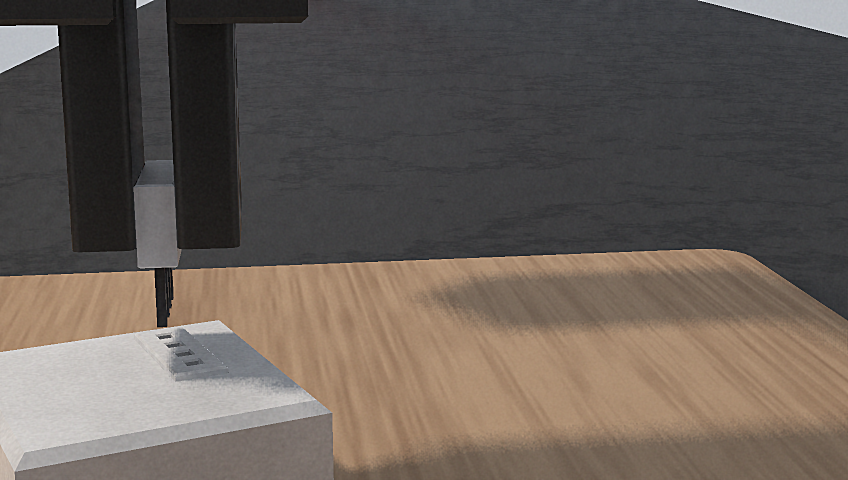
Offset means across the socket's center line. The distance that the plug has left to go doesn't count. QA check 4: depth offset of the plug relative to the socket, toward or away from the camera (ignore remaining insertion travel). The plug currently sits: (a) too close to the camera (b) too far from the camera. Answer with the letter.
b

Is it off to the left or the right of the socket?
left

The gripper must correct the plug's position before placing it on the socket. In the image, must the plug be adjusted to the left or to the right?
To the right

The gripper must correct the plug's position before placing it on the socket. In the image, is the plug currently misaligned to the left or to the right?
To the left
